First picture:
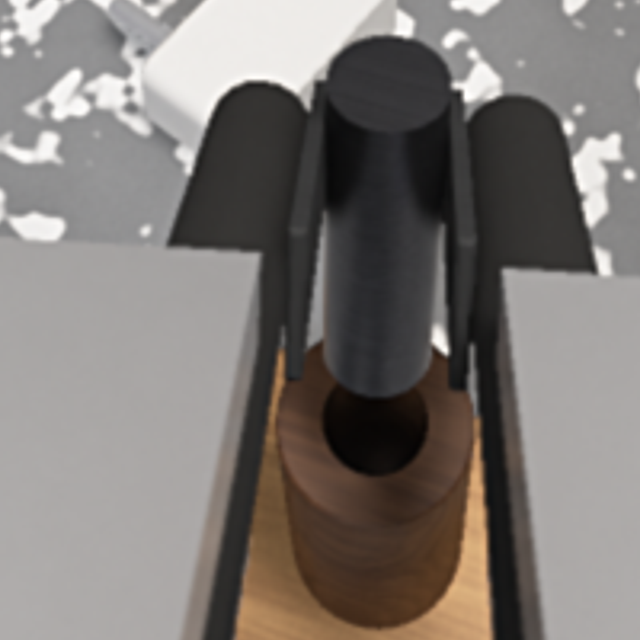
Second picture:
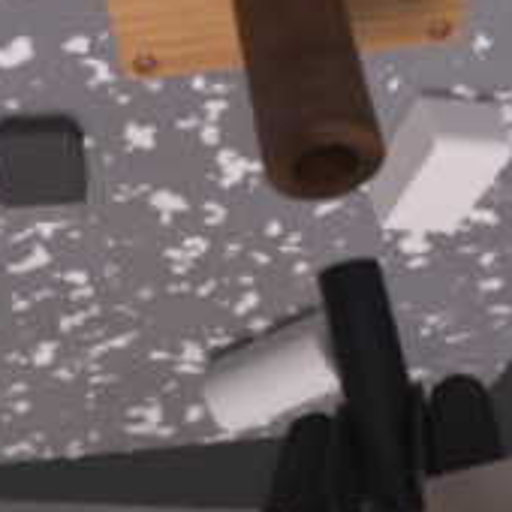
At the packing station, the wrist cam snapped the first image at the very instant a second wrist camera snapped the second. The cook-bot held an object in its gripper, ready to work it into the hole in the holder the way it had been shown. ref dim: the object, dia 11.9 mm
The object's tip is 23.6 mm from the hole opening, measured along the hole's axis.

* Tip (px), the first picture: x=377, y=346
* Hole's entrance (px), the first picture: x=375, y=420
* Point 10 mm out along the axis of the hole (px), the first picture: x=374, y=390
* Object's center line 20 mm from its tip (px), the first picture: x=382, y=233
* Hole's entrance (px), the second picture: x=325, y=165
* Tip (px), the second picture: x=348, y=270
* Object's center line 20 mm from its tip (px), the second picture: x=374, y=379
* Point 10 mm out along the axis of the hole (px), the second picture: x=335, y=207
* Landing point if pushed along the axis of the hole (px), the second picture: x=323, y=165
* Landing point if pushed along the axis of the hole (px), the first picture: x=378, y=422
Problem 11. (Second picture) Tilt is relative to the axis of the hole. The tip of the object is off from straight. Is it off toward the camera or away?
toward
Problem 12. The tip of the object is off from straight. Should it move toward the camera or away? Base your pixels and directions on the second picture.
away
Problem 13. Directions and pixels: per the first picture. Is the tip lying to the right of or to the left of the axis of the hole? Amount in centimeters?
0.0 cm
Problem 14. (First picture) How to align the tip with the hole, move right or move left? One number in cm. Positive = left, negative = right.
0.0
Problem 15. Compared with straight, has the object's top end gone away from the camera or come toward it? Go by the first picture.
Away
